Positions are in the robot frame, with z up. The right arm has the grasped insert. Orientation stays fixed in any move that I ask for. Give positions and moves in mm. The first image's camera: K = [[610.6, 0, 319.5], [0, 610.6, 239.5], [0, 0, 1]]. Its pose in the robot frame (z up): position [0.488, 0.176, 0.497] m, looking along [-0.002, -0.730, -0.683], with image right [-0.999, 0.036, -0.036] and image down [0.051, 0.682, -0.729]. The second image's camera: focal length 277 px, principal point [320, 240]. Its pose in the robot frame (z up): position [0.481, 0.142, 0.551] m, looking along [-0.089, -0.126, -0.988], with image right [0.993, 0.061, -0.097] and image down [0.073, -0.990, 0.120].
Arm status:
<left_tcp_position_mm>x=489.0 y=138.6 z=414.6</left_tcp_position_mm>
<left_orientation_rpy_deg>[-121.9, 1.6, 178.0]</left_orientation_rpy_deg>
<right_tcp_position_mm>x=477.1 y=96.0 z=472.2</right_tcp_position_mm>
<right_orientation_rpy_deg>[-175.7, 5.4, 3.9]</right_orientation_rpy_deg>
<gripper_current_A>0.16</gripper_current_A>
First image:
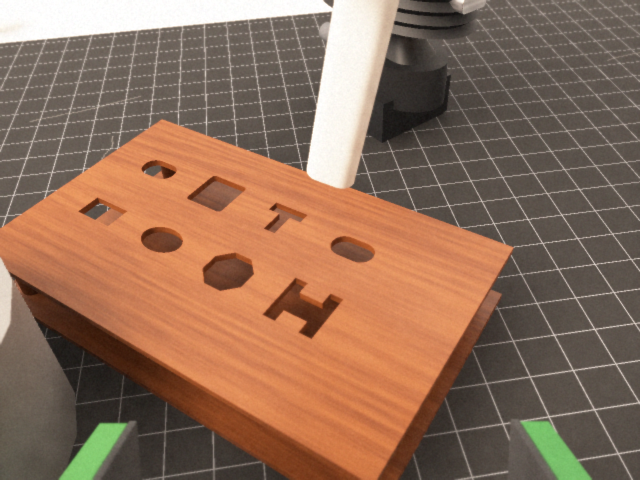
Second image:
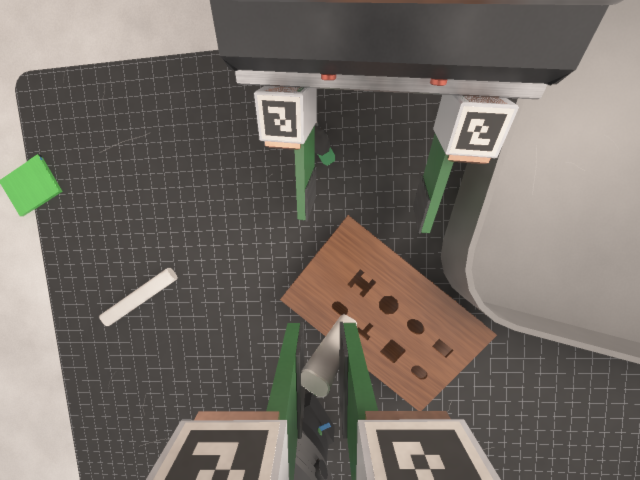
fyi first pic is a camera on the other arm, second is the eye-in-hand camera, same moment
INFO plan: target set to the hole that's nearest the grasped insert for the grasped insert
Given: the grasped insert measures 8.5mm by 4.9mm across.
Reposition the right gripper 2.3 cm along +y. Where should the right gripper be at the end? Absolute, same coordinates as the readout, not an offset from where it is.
x=477.1 y=119.0 z=472.2
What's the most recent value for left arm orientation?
[-121.9, 1.6, 178.0]
